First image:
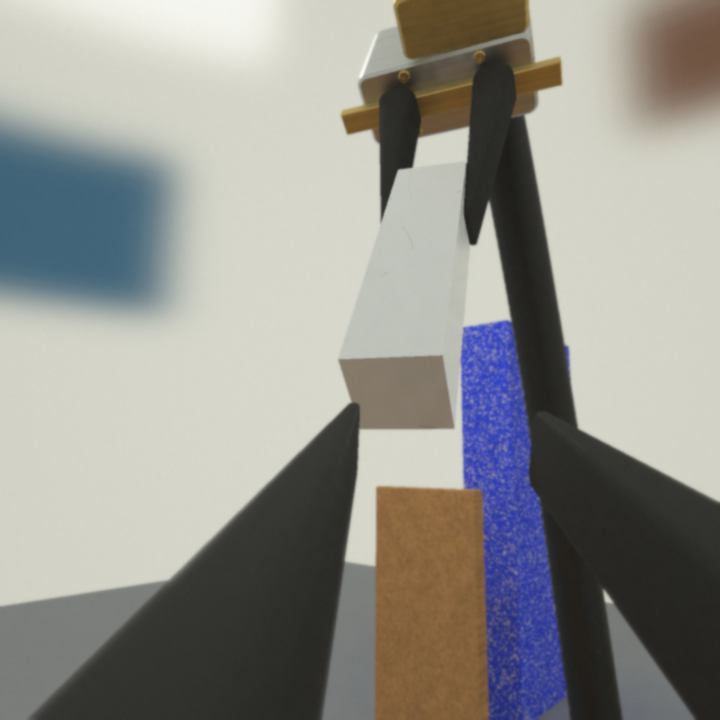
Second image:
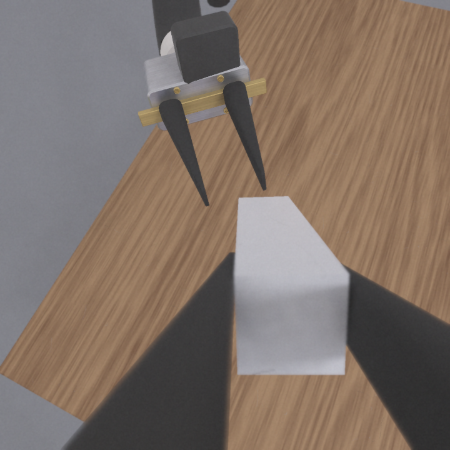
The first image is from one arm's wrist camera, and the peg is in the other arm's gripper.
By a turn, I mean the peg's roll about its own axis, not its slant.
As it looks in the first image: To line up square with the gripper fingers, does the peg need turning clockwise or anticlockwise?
Anticlockwise
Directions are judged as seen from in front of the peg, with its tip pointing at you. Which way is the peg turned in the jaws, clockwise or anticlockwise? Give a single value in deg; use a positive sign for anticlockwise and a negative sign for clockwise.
-4
